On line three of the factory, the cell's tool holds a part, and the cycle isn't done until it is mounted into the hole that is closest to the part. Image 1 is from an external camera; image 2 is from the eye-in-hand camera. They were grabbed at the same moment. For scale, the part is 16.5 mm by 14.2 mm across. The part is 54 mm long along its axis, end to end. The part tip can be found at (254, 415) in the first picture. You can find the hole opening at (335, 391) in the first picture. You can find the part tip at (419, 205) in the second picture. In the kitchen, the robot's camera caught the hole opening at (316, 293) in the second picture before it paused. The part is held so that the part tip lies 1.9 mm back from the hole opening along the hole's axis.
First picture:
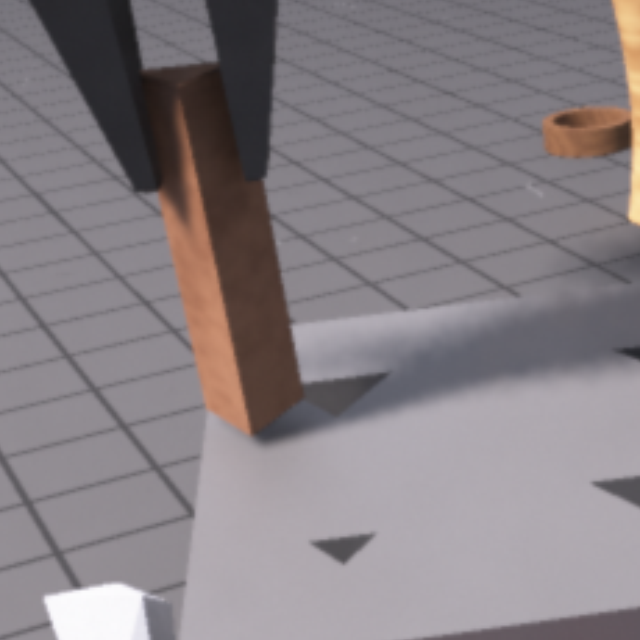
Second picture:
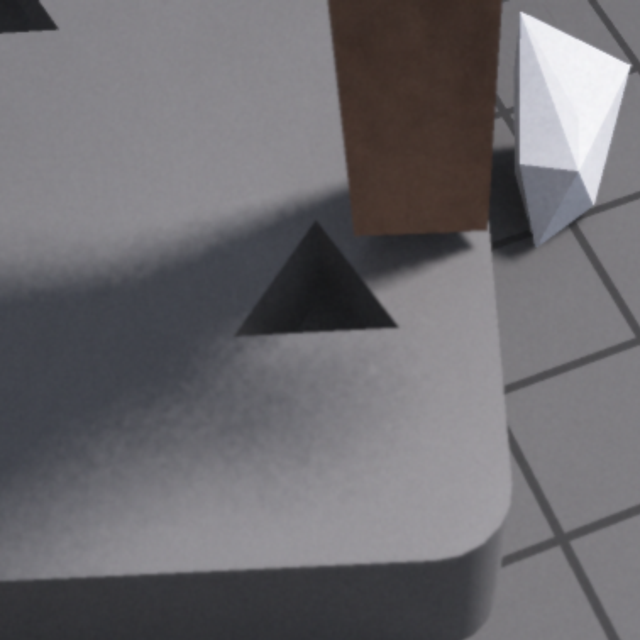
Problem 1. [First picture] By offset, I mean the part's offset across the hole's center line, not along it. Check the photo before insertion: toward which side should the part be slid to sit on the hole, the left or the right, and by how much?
The right, 14.1 mm
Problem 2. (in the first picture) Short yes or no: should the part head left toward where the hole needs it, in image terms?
No
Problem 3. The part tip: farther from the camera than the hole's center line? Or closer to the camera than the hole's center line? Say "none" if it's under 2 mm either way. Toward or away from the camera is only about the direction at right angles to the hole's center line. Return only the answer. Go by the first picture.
Closer
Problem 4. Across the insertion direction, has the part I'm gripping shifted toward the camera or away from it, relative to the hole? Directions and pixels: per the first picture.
It has shifted toward the camera.
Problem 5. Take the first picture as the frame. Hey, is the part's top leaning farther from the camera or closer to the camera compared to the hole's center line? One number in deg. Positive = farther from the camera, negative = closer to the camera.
0.0
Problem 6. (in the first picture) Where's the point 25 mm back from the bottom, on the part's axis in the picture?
(223, 267)
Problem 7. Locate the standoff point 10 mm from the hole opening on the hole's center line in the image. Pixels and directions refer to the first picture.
(325, 335)
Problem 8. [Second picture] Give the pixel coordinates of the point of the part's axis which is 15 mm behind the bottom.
(417, 102)
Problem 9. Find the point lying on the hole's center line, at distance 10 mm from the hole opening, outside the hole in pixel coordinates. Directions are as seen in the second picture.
(305, 233)
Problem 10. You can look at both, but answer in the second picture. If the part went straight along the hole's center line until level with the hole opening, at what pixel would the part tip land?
(420, 217)
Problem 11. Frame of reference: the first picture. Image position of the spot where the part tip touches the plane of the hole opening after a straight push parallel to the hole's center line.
(256, 426)
